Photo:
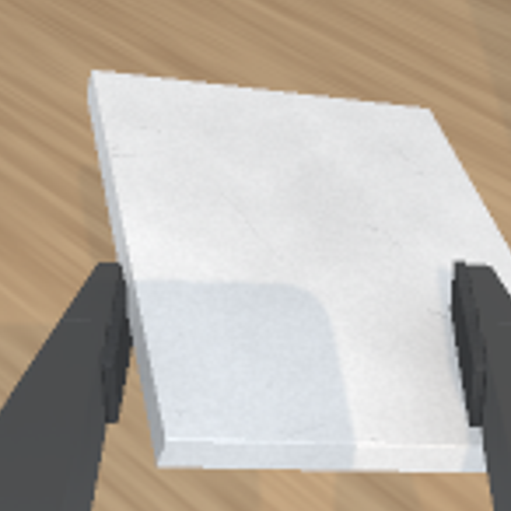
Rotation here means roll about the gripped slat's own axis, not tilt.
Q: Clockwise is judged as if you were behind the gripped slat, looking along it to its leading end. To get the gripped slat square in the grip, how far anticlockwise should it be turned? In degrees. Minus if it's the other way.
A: 15.3

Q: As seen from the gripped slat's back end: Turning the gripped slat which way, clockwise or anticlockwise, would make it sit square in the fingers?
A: Anticlockwise

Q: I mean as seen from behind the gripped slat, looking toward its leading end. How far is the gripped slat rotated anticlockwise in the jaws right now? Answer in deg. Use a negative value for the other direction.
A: -15.3

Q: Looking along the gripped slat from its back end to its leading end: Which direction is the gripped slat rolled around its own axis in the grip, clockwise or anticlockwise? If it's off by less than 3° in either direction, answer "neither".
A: Clockwise
